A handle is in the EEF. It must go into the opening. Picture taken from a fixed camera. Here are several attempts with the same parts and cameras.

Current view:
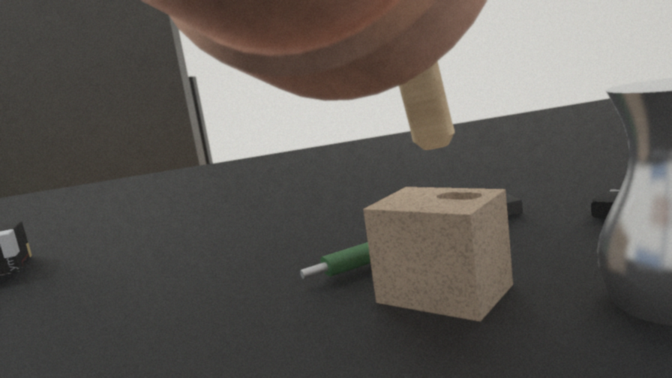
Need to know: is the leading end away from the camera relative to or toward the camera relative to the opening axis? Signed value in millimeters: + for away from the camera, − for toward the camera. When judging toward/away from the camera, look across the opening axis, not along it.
-3.2

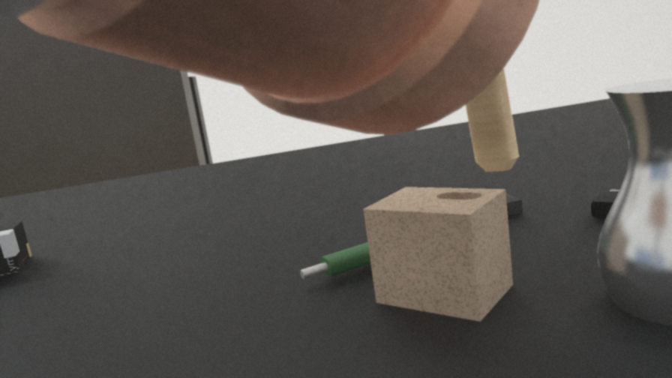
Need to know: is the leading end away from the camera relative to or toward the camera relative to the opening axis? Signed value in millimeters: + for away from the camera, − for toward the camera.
-4.9

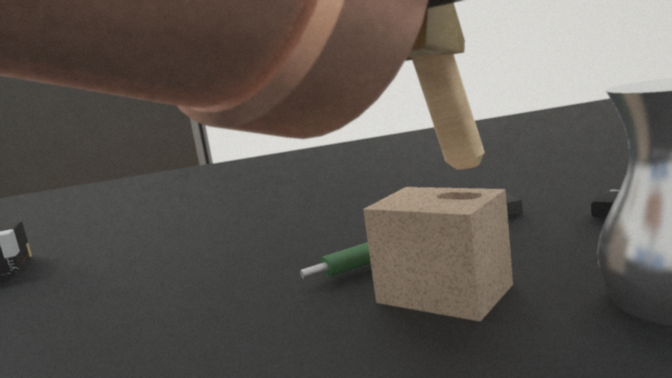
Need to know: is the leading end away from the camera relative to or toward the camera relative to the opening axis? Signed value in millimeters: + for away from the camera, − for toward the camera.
-0.7

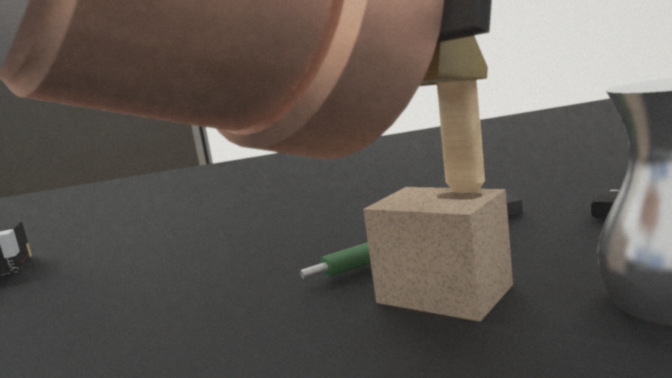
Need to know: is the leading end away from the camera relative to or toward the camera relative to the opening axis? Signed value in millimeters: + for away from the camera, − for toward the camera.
5.3
